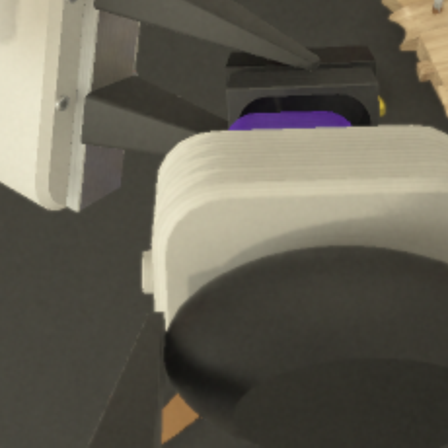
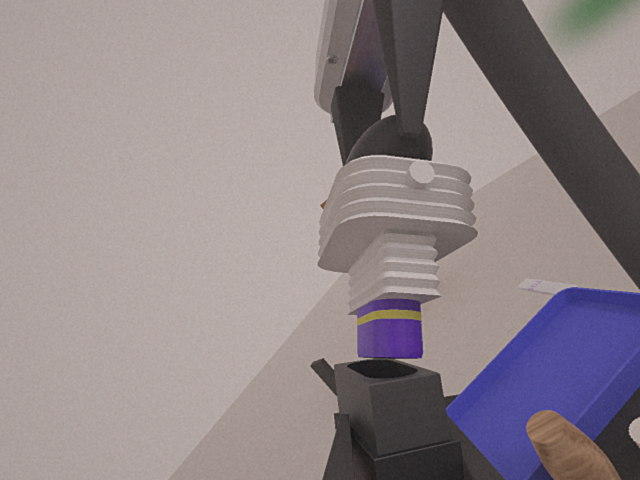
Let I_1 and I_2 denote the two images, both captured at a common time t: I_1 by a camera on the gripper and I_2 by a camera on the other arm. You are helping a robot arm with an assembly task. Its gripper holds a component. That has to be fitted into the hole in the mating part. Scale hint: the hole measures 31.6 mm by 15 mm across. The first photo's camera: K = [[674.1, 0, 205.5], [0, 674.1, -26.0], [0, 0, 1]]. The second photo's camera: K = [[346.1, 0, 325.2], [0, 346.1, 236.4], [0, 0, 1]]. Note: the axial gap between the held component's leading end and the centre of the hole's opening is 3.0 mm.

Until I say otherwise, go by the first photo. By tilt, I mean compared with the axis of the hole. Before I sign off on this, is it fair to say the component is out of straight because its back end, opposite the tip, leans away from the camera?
Yes

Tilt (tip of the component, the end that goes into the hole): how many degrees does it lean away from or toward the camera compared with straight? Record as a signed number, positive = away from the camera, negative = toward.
-10°

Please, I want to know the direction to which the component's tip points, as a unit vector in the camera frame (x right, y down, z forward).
[-0.02, -0.27, 0.96]

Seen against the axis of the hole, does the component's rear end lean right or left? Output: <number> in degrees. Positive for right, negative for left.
7

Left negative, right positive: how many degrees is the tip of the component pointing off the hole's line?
-7°

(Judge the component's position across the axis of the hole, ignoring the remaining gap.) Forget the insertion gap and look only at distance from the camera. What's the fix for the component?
Move it toward the camera.

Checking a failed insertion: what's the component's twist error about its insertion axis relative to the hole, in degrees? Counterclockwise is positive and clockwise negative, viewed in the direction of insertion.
-3°

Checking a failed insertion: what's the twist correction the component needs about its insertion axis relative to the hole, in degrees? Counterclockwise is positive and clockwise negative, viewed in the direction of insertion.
3°

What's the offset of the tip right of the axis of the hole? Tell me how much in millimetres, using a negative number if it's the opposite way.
-3.5

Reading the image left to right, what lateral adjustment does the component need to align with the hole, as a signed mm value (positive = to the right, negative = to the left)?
+3.5 mm

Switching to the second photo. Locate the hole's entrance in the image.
[379, 367]

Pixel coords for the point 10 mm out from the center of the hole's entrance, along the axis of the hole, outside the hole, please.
[374, 333]

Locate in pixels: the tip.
[387, 357]

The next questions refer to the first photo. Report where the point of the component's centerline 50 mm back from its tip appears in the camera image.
[330, 290]

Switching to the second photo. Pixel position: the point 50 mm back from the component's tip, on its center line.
[383, 202]

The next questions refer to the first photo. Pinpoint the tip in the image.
[289, 137]

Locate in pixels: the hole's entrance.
[303, 126]

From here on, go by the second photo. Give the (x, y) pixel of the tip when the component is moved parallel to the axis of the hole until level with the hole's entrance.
[388, 368]

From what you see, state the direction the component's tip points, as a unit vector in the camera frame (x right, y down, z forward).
[-0.04, 0.94, -0.34]

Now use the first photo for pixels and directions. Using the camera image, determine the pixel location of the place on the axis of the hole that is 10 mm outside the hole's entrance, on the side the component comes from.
[304, 140]

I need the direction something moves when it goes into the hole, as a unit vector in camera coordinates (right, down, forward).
[0.12, -0.11, 0.99]

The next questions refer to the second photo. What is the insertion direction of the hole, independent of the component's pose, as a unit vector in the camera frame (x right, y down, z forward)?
[0.11, 0.98, -0.19]

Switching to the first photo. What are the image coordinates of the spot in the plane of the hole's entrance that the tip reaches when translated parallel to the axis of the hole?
[289, 133]

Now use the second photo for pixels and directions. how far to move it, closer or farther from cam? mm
farther, 2.8 mm

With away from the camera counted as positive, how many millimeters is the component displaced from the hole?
-2.8 mm
